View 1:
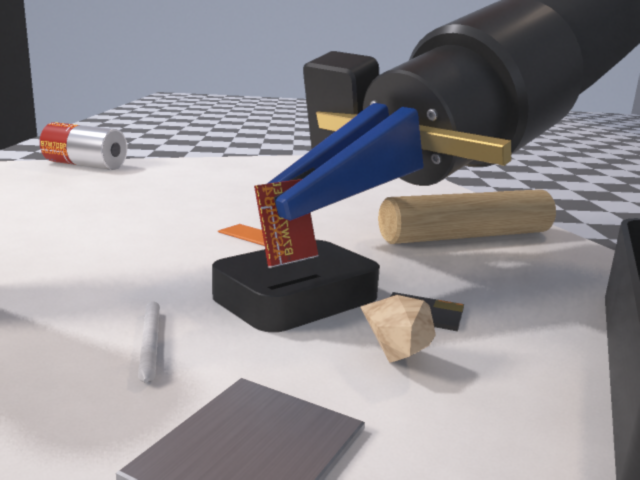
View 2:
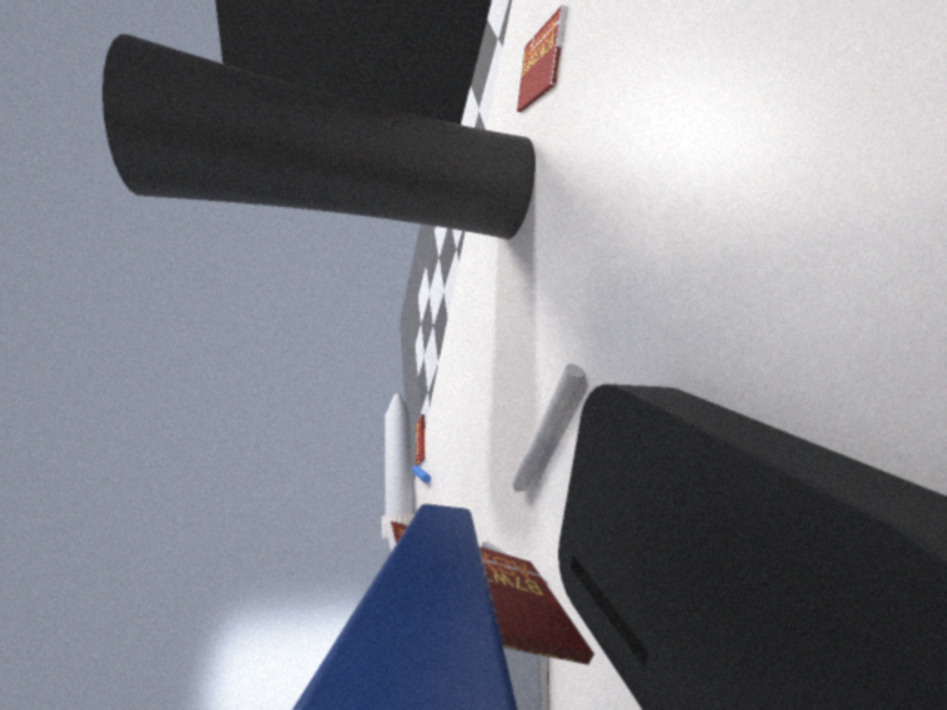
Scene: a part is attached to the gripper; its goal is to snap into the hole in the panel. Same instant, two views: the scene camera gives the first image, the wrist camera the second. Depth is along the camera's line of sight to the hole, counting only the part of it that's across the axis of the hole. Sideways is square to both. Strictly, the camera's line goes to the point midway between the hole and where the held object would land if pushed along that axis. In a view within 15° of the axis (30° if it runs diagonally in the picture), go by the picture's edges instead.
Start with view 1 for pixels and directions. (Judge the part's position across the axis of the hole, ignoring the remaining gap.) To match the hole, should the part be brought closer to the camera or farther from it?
Farther
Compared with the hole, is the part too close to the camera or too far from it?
Too close
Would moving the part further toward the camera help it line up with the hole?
No
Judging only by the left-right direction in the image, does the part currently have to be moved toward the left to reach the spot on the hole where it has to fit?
No
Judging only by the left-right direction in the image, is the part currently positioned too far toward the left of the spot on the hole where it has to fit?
Yes
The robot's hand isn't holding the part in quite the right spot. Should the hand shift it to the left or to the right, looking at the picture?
It should shift it to the right.
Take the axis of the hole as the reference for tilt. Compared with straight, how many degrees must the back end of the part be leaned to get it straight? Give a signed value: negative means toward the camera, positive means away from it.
-16°
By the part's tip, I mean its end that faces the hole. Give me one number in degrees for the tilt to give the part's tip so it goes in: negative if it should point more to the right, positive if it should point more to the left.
+12°
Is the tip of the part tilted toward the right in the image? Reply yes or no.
yes
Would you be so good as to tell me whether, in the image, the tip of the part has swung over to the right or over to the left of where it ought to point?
It has swung 12° over to the right.
